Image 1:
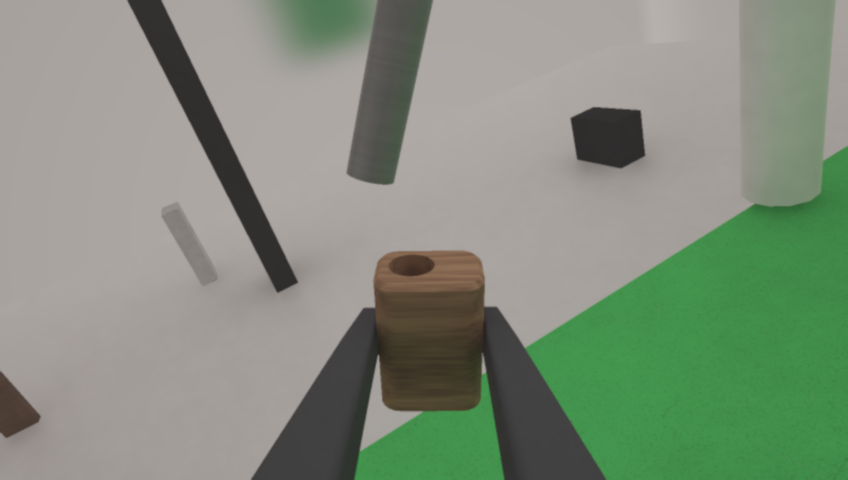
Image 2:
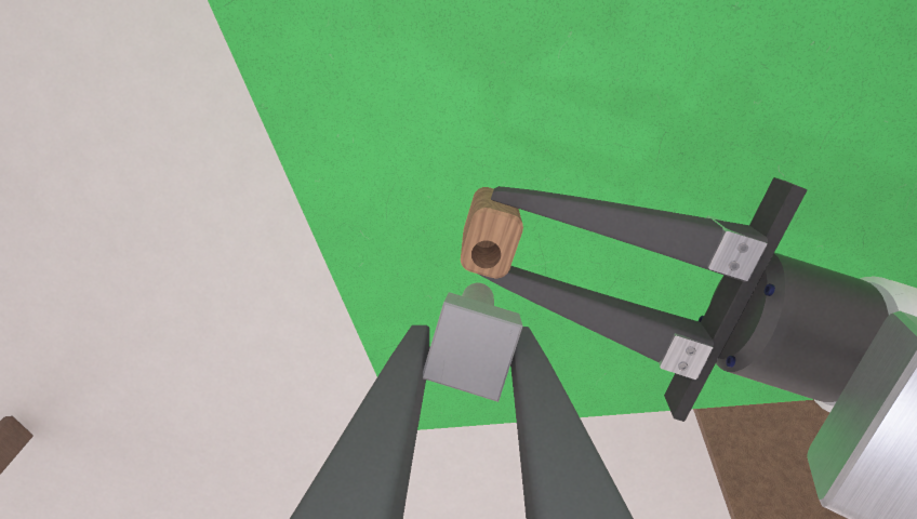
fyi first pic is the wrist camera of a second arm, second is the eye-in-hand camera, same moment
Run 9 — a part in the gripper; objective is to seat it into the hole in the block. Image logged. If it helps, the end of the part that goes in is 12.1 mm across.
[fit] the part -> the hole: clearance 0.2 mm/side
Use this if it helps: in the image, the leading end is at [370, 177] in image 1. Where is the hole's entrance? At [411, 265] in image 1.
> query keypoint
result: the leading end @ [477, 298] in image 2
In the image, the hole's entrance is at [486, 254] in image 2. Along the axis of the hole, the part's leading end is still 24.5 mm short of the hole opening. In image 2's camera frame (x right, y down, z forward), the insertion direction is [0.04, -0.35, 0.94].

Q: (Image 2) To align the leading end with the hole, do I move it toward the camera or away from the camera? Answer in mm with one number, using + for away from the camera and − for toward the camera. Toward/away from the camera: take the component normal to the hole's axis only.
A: -8.8

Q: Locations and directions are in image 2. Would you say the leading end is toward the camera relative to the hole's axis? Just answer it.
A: No

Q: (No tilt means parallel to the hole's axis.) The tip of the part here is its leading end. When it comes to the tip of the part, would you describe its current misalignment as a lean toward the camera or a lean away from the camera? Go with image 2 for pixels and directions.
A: Away
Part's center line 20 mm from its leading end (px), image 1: [386, 95]
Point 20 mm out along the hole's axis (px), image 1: [409, 194]
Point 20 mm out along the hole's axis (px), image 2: [486, 272]
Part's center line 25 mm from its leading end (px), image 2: [476, 310]
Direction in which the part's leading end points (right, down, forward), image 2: [0.06, -0.09, 0.99]
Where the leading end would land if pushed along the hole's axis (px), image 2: [478, 274]
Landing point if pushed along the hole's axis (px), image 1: [376, 264]

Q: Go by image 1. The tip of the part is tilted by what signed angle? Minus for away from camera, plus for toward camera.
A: +3.9°

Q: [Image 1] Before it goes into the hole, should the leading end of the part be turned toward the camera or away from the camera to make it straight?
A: away
